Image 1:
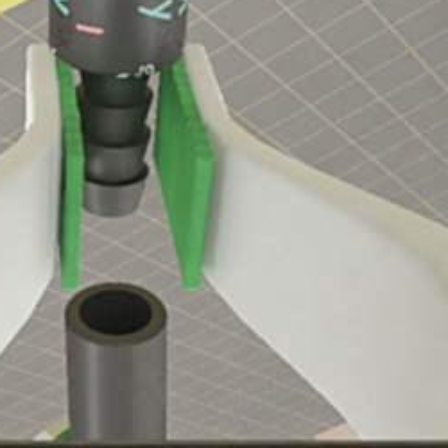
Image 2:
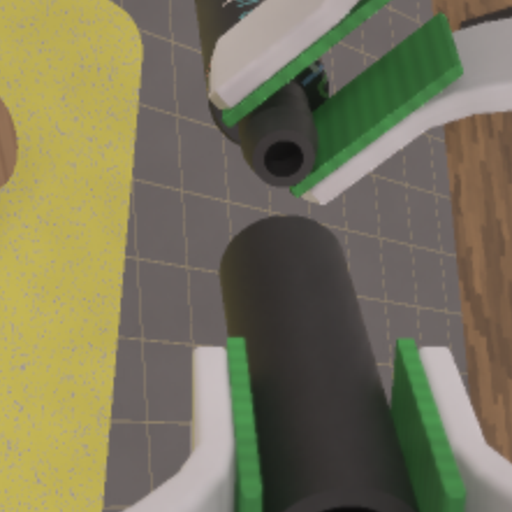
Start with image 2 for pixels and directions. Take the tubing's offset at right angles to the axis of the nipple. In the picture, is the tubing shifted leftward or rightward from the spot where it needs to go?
It's shifted leftward.

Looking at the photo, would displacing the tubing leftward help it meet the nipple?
No

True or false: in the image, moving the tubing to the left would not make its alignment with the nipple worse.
False

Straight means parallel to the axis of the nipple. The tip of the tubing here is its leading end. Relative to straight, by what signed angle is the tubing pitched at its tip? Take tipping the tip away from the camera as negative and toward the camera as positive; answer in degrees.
+4°

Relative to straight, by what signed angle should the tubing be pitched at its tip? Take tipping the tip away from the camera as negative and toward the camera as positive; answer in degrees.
-4°

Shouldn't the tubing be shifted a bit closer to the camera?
Yes

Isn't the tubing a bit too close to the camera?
No

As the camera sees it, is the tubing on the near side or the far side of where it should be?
the far side
